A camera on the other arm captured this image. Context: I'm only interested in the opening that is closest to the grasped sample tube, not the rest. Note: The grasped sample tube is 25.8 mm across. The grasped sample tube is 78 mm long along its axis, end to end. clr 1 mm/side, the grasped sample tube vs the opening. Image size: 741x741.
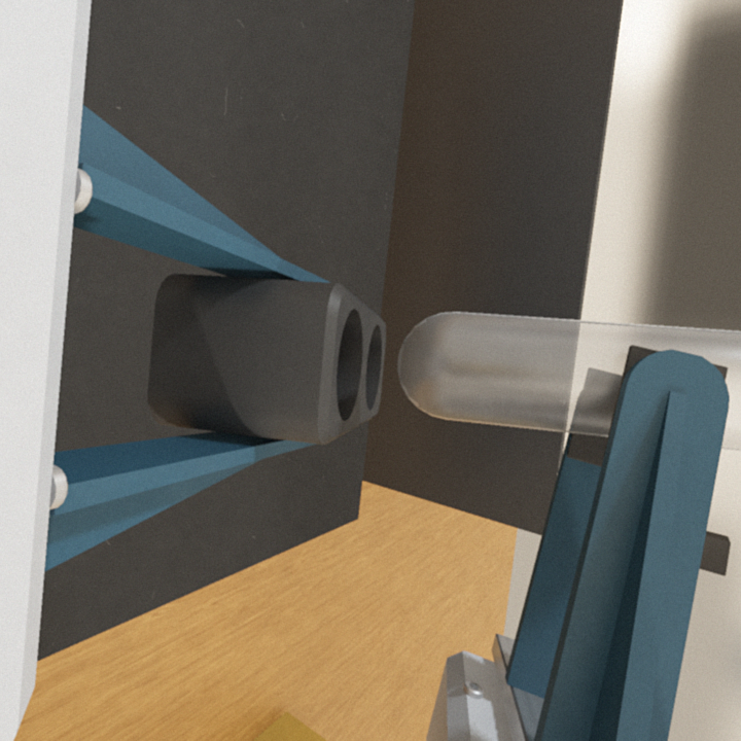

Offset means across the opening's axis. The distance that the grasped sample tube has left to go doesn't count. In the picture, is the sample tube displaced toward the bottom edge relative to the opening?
No
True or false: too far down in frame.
False
